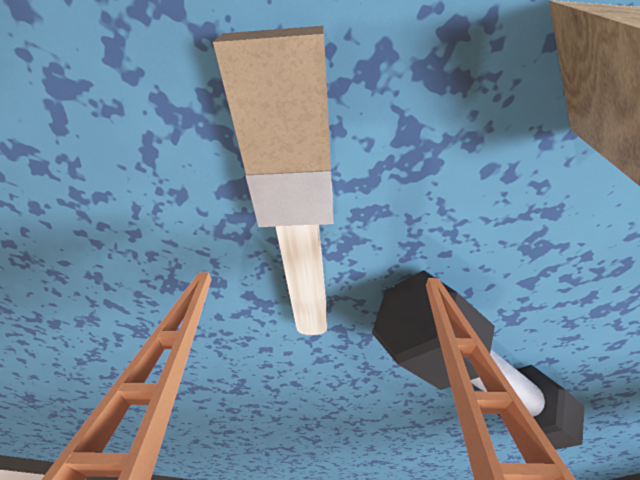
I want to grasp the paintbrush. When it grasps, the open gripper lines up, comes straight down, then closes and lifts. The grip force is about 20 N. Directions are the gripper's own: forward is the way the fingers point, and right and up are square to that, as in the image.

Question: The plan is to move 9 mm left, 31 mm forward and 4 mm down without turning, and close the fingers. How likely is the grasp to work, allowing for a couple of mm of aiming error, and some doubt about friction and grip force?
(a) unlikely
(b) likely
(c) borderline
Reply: c

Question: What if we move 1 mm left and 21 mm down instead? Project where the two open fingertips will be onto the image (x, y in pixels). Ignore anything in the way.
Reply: (217, 309) and (412, 314)

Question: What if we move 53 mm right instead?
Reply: (354, 279) and (571, 285)

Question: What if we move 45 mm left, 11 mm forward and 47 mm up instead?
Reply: (34, 141) and (303, 148)

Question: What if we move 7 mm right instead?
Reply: (228, 276) and (445, 282)

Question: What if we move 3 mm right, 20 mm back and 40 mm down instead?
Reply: (224, 378) and (422, 383)

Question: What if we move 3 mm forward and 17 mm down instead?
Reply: (220, 298) and (415, 303)
